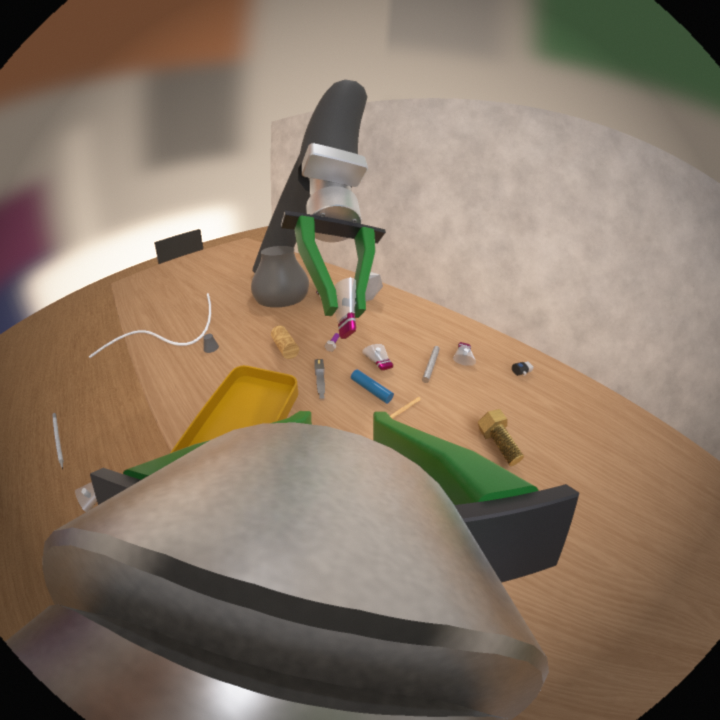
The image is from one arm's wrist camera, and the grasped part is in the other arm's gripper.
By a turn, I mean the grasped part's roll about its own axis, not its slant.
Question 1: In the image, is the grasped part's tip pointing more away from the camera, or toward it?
Toward

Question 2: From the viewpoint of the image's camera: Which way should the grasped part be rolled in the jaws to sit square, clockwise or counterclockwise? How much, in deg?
Counterclockwise, 8°
